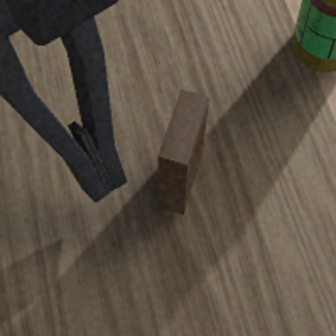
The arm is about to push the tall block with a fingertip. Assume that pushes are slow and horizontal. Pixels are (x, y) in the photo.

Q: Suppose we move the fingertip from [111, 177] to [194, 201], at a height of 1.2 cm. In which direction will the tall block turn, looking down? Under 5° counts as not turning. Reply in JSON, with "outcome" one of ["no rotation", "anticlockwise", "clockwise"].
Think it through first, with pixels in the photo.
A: In the photo, it goes mostly right.
The center of mass is at [182, 154]. Projected to the push's height, it's at [181, 170].
The push's line passes below the center of mass.
Pushing right, below the center of mass, turns it counterclockwise.
Answer: {"outcome": "anticlockwise"}
